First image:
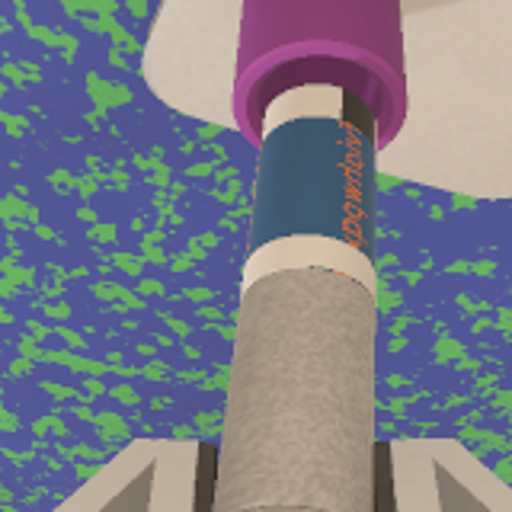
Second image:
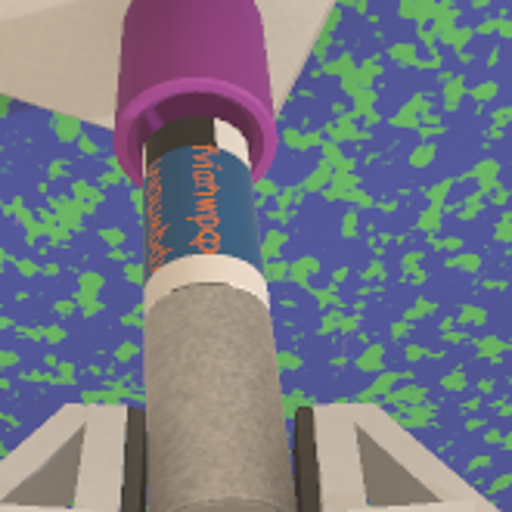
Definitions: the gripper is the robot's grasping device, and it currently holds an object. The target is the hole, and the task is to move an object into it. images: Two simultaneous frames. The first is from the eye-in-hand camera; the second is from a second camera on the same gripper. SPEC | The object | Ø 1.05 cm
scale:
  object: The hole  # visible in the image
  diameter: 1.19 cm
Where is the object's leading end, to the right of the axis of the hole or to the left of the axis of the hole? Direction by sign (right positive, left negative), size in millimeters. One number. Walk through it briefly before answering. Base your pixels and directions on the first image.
Leading end at (319,125), hole at (319,110)
Gap along the axis ≈ 1.8 mm
Pushed straight in, it lands at (319,112)
Its miss has a component of 0.1 px right
Scale that way ≈ 10.72 px/mm
Offset = 0.1 / 10.72 = 0.0 mm
=> 0.0
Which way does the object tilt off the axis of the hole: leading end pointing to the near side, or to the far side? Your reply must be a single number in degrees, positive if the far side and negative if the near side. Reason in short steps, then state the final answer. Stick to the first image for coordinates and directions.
Leading end at (319,125)
30 mm back along its center line: (302,383)
If it were straight, that would be at (314,392)
The difference has a component of 8.8 px to the near side
At about 7.26 px/mm, that's 8.8 / 7.26 = 1.2 mm
Its tail end leans asin(1.2 / 30) = 2° that way, so its leading end points to the far side
=> 2
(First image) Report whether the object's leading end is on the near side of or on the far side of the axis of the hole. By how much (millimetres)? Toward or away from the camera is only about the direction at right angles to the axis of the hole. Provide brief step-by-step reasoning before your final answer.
The first image: leading end at (319,125), hole at (319,110)
The second image: leading end at (195,154), hole at (195,145)
Let g be the gap along the axis, d the offset away from the first image's camera, and s the offset to the right in the first image
s ≈ 0.0 mm
In the first image it looks 1.4 mm out along the axis: 0.67 g + 0.74 d = 1.4
In the second image it looks 0.9 mm out along the axis: 0.61 g - 0.79 d - 0.01 s = 0.9
Solving: g = 1.8 mm, d = 0.3 mm
=> Far side, 0.3 mm
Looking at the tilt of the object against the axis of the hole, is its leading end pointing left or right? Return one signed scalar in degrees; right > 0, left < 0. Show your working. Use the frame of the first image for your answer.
Leading end at (319,125)
30 mm back along its center line: (302,383)
If it were straight, that would be at (314,392)
The difference has a component of 12.1 px left
At about 13.75 px/mm, that's 12.1 / 13.75 = 0.9 mm
Its tail end leans asin(0.9 / 30) = 2° that way, so its leading end points right
=> 2
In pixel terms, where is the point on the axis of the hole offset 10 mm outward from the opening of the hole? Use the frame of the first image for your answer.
(318,186)
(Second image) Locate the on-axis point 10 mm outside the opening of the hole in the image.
(196,209)
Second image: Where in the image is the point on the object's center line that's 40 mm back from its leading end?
(220,492)
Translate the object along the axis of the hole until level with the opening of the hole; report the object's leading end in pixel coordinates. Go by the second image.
(195,143)
